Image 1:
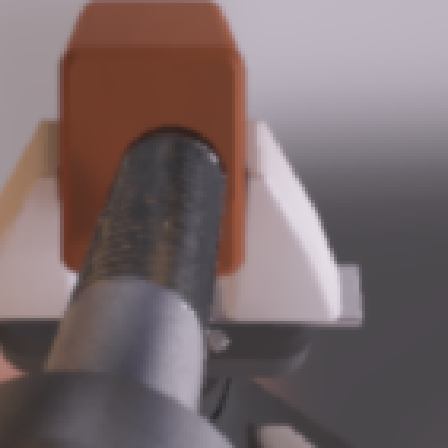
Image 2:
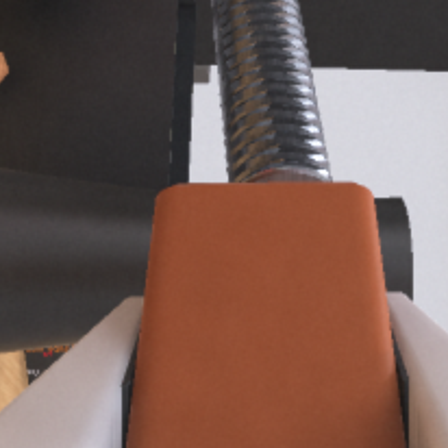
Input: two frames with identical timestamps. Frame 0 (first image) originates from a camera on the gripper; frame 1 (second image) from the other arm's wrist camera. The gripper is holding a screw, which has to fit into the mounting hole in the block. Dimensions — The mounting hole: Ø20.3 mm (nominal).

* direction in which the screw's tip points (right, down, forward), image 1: [0.15, -0.18, 0.97]
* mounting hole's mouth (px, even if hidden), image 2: (286, 245)
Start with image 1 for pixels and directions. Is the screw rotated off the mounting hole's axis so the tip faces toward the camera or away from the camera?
toward
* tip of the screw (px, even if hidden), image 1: (170, 184)
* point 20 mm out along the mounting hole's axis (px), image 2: (283, 155)
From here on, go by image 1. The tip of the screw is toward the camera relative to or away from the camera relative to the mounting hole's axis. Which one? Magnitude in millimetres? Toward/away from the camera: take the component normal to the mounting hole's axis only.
2 mm toward
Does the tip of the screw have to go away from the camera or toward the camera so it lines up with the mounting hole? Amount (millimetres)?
2 mm away
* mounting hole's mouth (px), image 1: (171, 179)
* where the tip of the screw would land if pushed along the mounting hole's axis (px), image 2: (284, 253)
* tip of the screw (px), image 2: (282, 201)
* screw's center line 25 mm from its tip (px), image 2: (267, 94)
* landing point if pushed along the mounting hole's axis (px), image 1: (169, 168)
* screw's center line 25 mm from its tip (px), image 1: (156, 244)
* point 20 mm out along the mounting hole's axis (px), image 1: (173, 211)
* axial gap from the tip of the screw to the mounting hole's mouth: 11 mm
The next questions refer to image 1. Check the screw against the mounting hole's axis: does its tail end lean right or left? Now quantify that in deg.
6.4 degrees left
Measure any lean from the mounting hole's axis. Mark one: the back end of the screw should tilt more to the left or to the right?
right
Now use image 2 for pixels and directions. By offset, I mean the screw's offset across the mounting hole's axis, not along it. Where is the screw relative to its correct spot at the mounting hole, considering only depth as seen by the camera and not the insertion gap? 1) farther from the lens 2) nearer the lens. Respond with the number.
1
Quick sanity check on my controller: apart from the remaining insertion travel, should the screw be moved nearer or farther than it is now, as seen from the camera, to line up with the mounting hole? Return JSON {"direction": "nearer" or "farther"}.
{"direction": "nearer"}
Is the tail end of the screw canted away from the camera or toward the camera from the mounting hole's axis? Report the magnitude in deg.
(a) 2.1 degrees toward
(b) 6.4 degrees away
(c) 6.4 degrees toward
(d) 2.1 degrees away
c
